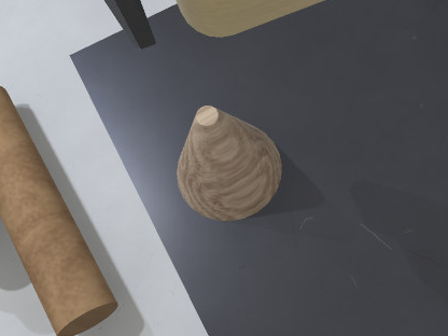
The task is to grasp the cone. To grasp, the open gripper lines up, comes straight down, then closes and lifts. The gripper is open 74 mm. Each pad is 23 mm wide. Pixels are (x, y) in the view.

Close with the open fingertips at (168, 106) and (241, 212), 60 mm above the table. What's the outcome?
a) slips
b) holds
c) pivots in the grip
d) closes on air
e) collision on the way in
b
